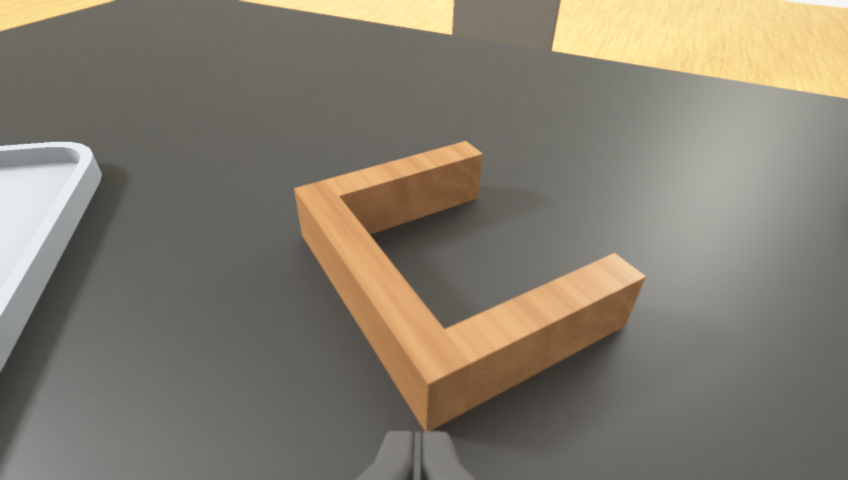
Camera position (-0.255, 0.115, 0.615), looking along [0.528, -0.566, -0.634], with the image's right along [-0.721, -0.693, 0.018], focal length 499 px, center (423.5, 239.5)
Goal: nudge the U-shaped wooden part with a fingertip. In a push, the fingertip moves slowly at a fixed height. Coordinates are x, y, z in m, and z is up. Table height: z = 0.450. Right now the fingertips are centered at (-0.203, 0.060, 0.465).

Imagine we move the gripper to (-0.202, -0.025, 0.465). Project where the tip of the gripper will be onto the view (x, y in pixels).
(563, 313)

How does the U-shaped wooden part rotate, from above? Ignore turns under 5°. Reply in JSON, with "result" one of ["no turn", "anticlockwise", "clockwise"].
{"result": "anticlockwise"}
